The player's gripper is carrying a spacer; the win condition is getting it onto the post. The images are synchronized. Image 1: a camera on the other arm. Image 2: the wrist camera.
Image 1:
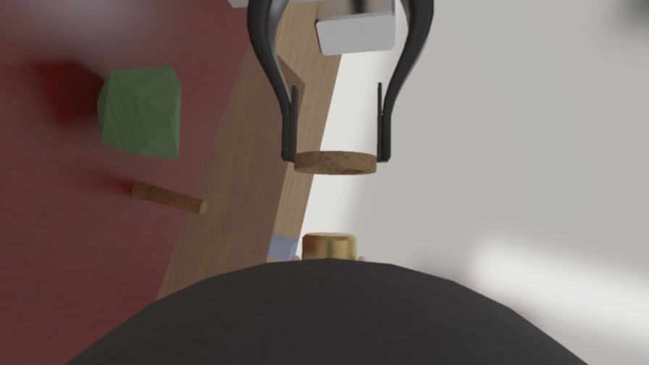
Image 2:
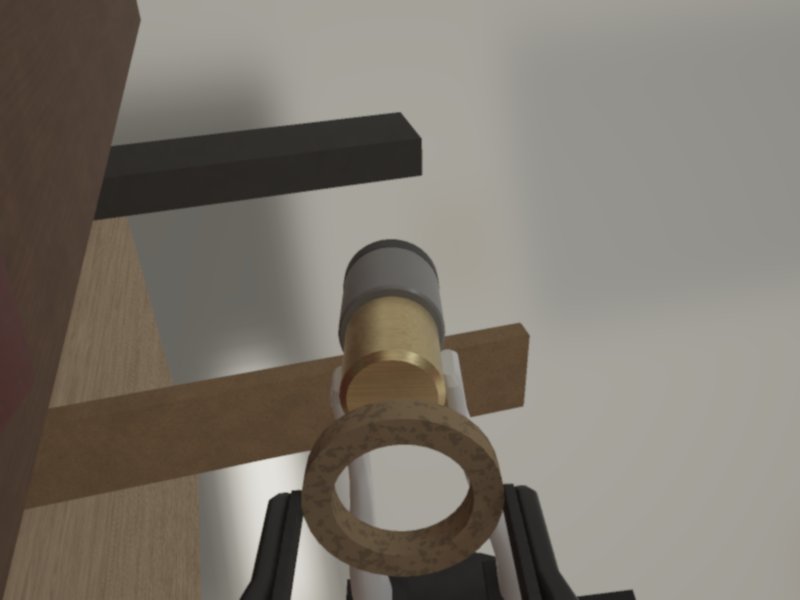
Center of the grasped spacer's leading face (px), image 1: [335, 171]
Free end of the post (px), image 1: [329, 234]
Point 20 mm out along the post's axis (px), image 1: [330, 182]
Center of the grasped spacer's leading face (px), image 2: [402, 479]
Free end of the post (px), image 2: [392, 399]
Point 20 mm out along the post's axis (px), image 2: [393, 464]
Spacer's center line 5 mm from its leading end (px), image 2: [402, 499]
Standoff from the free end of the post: 24.6 mm
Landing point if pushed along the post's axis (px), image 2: [399, 397]
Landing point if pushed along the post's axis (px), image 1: [333, 234]
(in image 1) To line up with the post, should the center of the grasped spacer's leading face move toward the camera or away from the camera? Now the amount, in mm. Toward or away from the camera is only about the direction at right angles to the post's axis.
Toward, 0.3 mm
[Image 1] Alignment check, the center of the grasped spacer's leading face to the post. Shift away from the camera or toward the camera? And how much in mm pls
Toward, 0.3 mm
